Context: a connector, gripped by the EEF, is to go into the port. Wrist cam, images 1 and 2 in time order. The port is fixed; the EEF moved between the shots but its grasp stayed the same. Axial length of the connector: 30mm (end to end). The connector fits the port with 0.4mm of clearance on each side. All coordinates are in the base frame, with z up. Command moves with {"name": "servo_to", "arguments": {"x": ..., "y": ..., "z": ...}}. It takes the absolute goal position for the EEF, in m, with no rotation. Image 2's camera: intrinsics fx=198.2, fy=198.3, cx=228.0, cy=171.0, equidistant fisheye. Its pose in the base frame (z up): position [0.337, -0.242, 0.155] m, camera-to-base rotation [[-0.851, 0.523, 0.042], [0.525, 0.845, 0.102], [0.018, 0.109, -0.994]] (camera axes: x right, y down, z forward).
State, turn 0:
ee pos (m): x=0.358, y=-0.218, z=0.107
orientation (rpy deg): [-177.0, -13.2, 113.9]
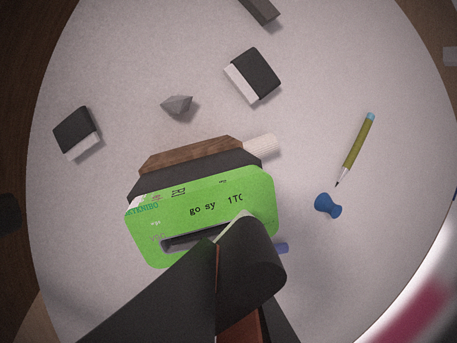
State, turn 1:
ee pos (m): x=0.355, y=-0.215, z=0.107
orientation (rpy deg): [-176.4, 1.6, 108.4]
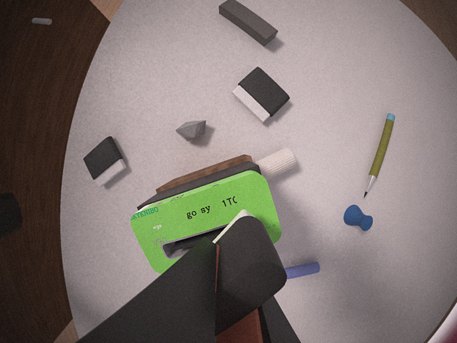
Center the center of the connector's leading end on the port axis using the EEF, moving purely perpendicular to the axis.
{"name": "servo_to", "arguments": {"x": 0.360, "y": -0.217, "z": 0.107}}
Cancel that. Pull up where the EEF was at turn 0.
x=0.358, y=-0.218, z=0.107
